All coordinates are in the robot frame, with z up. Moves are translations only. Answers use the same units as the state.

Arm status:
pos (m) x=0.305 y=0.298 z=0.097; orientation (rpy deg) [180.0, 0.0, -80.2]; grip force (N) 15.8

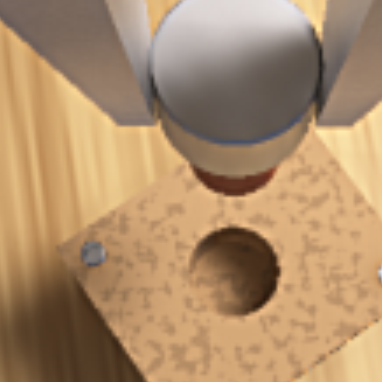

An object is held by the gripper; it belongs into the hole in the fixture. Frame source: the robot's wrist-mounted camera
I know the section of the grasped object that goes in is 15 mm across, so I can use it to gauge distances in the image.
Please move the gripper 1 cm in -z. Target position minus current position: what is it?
x=0.000 y=0.000 z=-0.010
